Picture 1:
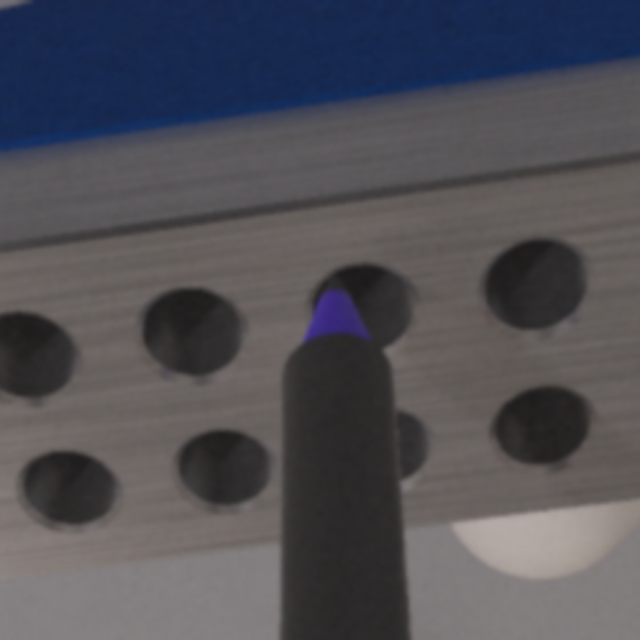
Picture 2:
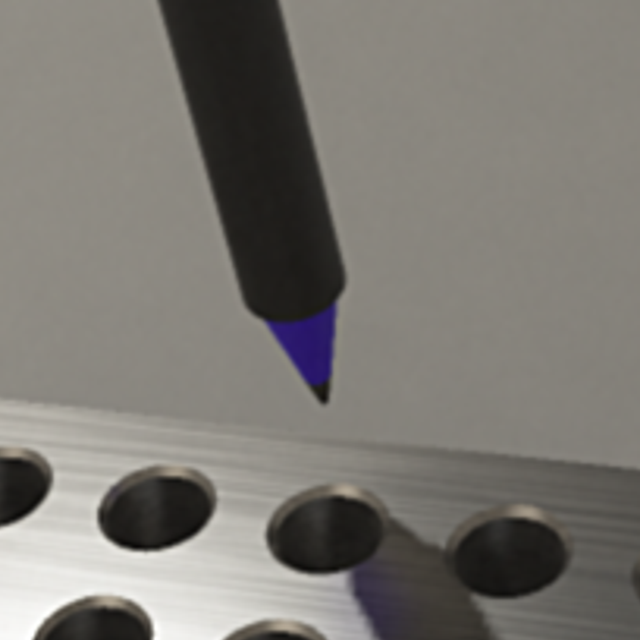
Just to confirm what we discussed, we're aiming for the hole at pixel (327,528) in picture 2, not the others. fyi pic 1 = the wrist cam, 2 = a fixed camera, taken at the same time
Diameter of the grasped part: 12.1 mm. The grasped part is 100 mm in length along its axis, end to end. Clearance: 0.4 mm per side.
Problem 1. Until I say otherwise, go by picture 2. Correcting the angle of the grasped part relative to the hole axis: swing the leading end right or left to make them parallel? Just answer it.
left

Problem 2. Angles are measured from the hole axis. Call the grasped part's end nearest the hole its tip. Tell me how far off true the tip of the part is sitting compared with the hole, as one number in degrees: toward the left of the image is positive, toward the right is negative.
-2°

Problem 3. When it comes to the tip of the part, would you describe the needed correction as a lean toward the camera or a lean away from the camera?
Toward

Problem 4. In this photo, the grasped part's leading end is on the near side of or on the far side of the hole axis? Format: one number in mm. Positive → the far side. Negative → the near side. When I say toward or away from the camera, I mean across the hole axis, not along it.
11.1

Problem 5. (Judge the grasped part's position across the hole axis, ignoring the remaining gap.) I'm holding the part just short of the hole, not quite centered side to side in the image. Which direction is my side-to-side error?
Rightward.

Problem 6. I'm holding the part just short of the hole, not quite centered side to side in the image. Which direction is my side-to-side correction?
Leftward.

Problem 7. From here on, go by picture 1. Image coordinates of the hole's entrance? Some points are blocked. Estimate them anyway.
(363, 314)

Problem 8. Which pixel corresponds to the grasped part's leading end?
(334, 280)

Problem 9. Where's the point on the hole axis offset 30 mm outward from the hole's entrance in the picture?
(375, 461)

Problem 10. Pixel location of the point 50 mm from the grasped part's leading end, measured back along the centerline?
(344, 585)

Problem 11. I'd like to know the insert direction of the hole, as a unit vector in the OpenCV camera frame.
[-0.03, -0.72, 0.69]

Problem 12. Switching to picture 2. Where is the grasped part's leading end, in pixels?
(324, 401)

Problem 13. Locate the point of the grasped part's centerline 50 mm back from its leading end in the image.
(235, 63)

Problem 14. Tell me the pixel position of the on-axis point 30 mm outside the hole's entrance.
(285, 336)

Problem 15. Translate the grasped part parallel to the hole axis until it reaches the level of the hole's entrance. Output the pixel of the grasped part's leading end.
(336, 460)

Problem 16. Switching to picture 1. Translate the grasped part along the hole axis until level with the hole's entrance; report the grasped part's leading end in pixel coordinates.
(332, 237)

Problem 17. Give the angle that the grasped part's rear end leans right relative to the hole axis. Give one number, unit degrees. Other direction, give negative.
-1
